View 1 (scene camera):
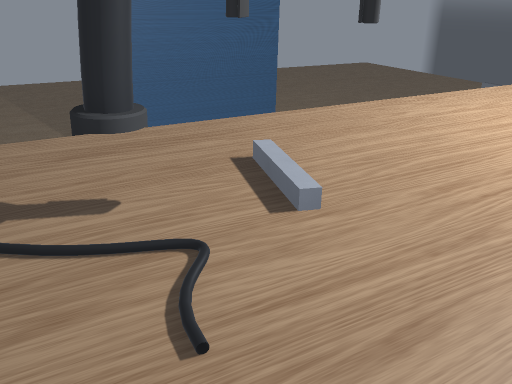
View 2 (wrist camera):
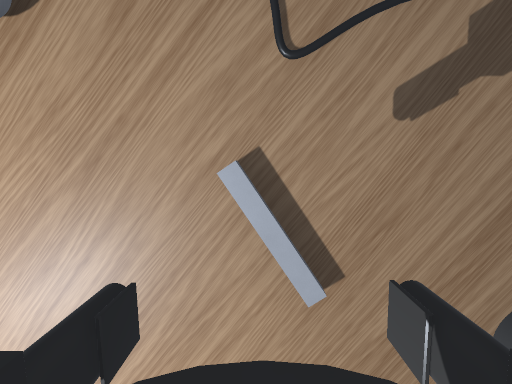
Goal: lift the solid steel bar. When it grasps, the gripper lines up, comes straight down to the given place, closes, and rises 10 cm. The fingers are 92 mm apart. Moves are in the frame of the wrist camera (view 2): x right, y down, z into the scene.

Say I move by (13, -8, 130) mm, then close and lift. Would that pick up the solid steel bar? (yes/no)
yes

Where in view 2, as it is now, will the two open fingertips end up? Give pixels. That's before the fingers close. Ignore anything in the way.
(220, 233) and (326, 232)

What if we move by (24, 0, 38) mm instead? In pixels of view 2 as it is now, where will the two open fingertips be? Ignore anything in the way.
(217, 277) and (396, 275)

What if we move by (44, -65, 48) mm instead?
(256, 153) and (422, 151)
